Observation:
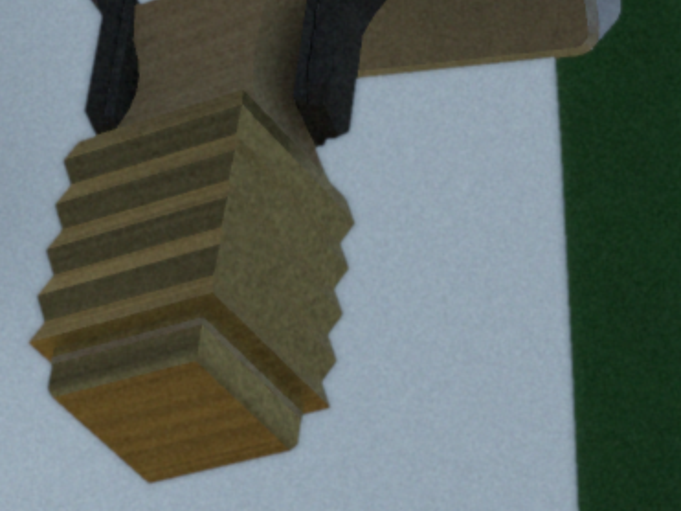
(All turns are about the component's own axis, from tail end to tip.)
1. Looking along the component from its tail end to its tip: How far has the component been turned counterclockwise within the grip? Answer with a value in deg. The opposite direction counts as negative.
-16
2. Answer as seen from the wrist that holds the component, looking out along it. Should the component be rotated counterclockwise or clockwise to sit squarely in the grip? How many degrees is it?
16 deg counterclockwise
